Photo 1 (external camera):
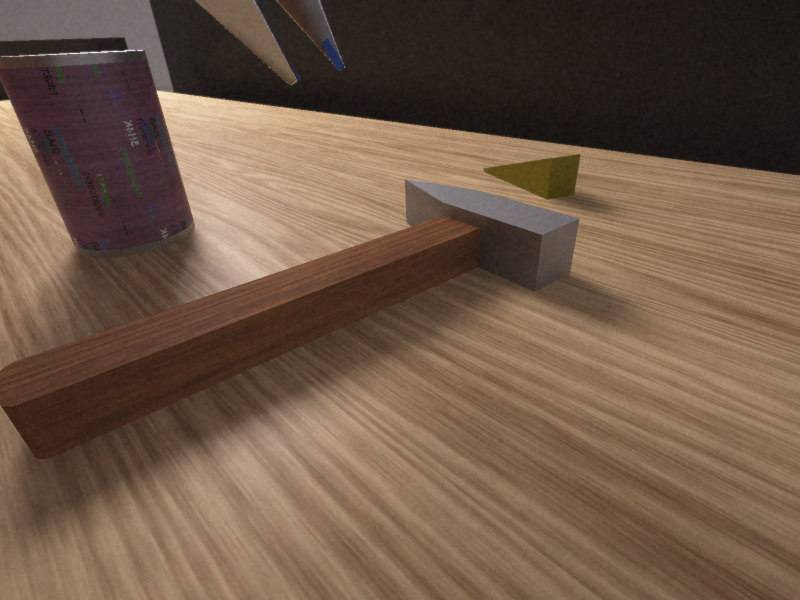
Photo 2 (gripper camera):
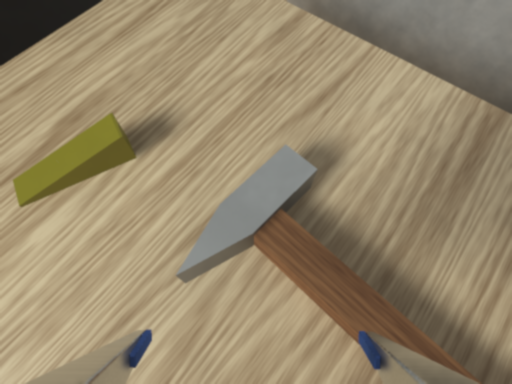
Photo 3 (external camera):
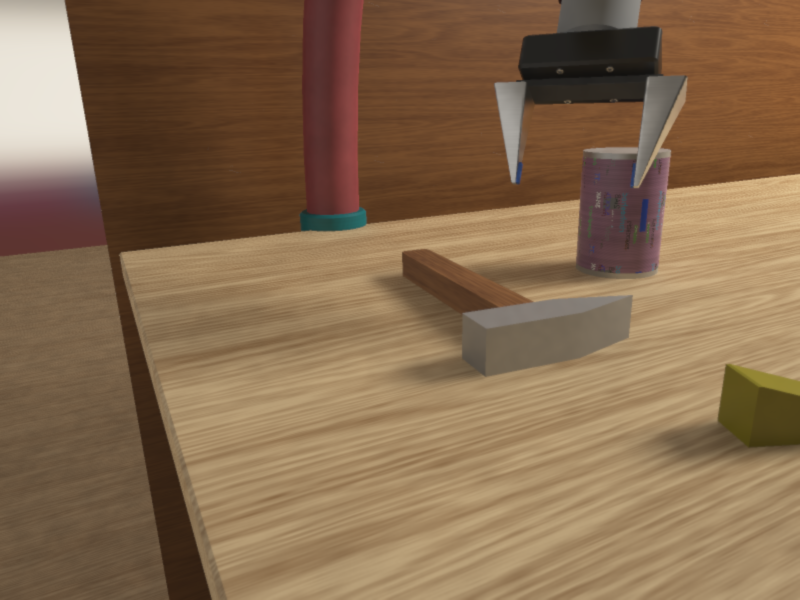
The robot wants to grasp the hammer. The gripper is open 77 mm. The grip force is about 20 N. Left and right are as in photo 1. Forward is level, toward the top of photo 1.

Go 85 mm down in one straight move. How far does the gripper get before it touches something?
All the way
